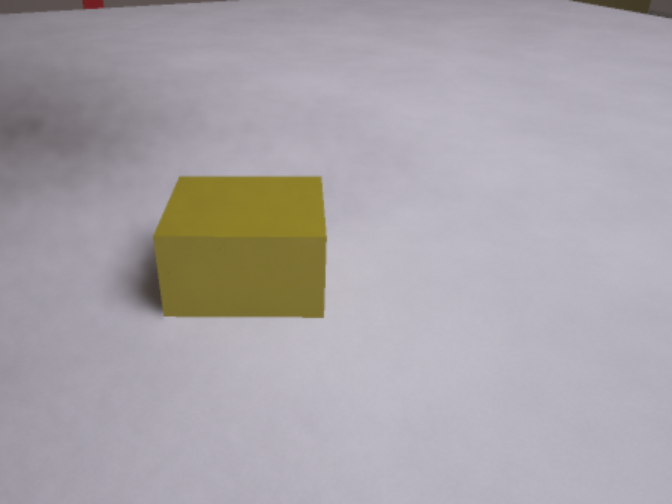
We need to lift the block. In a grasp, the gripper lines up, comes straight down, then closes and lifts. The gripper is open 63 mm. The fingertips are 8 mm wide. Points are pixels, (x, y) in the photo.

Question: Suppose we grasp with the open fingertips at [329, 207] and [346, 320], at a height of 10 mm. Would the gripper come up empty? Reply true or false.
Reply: true
